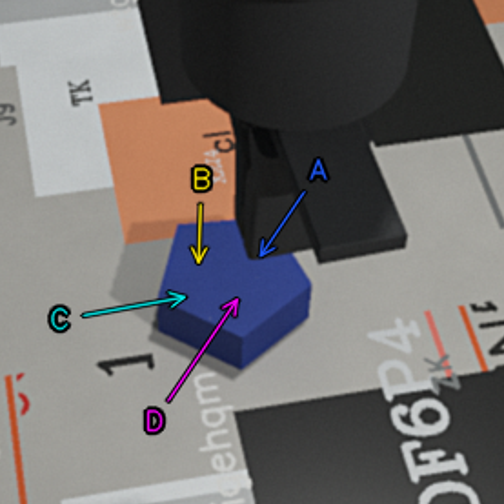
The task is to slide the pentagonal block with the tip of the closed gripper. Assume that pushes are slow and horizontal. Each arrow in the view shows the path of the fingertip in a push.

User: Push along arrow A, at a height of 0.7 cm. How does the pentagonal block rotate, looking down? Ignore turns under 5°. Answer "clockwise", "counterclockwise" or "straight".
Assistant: straight
